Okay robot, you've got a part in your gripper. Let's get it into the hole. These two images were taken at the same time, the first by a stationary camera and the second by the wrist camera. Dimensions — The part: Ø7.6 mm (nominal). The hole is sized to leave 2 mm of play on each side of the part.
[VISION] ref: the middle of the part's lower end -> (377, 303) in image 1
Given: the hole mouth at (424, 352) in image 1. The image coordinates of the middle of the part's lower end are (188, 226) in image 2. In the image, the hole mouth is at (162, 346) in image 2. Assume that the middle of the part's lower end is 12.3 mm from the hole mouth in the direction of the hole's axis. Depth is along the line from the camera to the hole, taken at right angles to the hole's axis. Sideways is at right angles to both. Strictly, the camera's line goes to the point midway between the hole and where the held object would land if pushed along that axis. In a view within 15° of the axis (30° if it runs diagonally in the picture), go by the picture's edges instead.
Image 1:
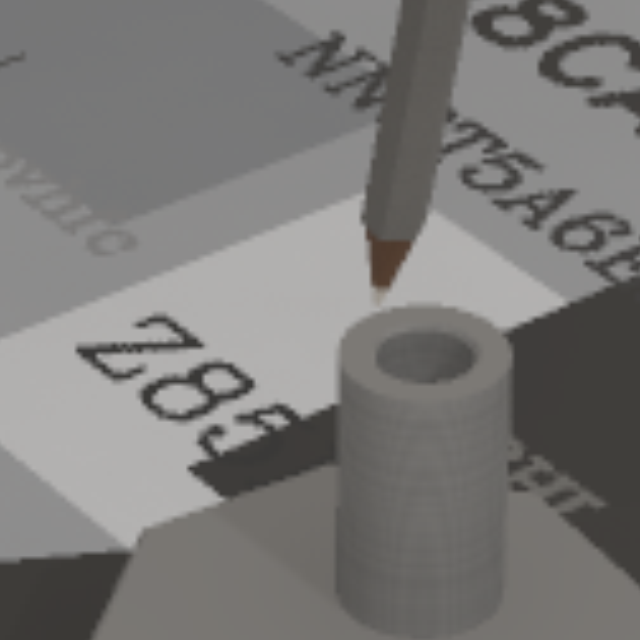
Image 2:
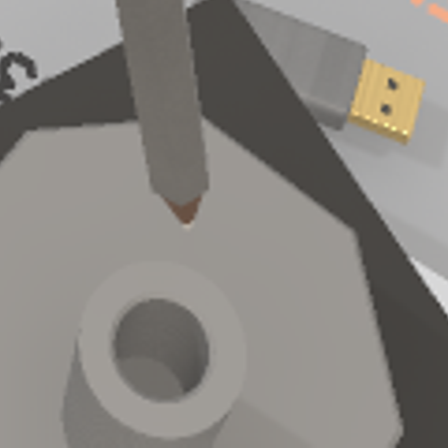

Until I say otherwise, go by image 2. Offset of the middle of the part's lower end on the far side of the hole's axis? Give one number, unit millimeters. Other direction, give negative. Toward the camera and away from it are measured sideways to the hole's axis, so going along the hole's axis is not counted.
10.3

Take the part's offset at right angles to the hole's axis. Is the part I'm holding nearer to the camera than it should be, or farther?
It's farther than it should be.

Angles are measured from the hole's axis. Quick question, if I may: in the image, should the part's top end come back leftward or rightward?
It should come back 12.6° rightward.

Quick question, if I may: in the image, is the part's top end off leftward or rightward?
It is off 12.6° leftward.

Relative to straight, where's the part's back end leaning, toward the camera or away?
It's leaning away from the camera.

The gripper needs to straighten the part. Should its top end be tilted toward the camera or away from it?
toward
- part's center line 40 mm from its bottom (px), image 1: (429, 32)
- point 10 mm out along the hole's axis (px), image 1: (426, 279)
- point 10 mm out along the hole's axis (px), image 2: (171, 321)
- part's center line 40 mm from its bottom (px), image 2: (158, 47)
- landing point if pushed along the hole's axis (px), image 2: (176, 260)
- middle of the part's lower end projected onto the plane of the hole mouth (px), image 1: (376, 394)
